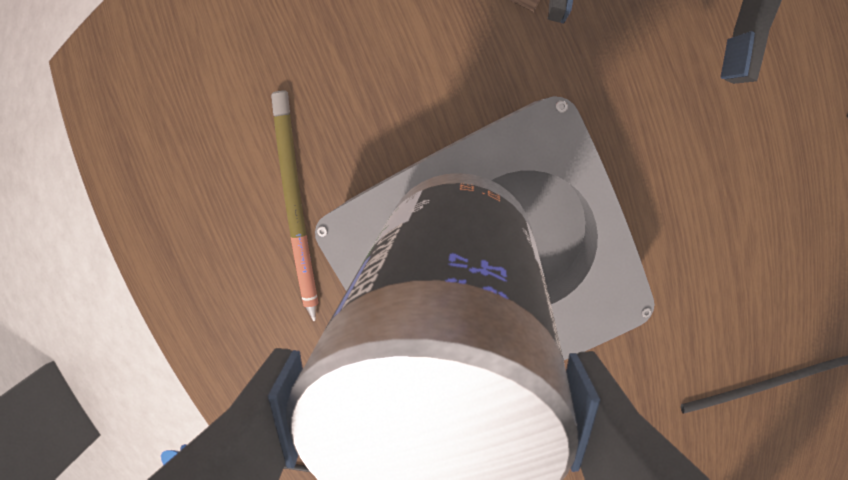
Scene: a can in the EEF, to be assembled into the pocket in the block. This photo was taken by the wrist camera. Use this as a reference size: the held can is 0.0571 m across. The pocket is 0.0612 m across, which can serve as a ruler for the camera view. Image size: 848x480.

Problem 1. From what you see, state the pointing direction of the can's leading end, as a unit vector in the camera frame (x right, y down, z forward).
[0.13, -0.40, 0.91]
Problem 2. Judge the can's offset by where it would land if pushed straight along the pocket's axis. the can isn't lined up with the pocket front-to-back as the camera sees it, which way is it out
forward, toward the camera
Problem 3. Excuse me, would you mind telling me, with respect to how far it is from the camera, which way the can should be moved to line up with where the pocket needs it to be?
Farther from the camera
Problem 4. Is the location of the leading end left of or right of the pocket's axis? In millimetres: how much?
left, 27.5 mm
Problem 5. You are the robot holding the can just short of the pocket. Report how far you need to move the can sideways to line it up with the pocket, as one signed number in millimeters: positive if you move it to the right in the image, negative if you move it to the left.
+27.5 mm
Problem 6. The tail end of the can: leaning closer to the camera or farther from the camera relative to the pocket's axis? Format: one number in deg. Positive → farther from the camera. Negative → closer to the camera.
7
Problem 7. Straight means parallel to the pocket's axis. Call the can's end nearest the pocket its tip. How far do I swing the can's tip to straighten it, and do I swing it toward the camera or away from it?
7°, away from the camera
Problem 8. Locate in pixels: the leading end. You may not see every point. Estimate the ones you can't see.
(459, 242)
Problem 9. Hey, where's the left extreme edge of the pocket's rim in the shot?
(455, 249)
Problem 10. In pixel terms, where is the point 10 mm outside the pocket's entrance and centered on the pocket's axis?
(529, 250)
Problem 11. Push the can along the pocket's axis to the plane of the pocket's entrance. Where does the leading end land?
(460, 234)
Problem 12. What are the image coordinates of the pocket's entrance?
(527, 243)
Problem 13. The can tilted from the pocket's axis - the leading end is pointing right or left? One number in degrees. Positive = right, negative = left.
1
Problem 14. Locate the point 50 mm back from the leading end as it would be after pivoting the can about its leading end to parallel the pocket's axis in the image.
(449, 294)
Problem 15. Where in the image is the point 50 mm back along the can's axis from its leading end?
(449, 313)
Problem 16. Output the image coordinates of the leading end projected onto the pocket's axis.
(530, 252)
